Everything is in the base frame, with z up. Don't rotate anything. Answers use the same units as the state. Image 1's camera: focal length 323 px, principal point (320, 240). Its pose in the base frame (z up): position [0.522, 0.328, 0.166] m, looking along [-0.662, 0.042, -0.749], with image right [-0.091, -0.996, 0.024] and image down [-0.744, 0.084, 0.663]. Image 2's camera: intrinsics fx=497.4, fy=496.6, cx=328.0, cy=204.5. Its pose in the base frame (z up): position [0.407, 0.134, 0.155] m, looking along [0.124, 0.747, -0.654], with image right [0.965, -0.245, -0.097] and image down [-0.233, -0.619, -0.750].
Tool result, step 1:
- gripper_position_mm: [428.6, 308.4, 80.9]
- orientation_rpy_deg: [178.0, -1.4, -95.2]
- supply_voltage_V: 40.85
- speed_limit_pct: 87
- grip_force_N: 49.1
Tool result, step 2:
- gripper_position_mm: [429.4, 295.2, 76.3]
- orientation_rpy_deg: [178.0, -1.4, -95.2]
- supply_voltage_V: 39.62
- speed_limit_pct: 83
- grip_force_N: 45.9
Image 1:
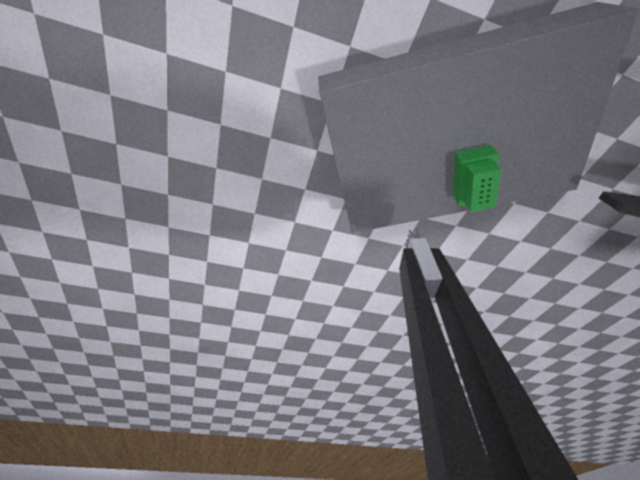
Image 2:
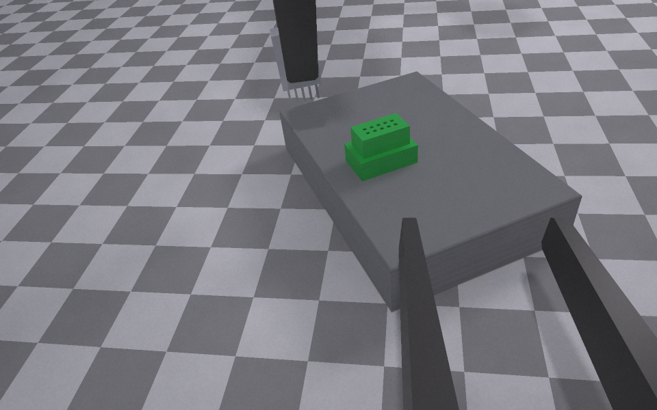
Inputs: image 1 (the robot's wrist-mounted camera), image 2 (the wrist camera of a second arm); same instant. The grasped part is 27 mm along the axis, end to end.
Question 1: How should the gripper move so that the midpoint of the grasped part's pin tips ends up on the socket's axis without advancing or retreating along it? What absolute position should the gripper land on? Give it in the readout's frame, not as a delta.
[449.4, 268.7, 76.3]
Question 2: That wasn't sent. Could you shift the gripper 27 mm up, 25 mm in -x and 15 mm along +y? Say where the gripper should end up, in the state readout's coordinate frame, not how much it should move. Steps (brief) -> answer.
Now at [429.4, 295.2, 76.3]
Move by [-25.0, 15.0, 27.0]
x: 429.4 - 25.0 = 404.4
y: 295.2 + 15.0 = 310.2
z: 76.3 + 27.0 = 103.3
=> [404.4, 310.2, 103.3]
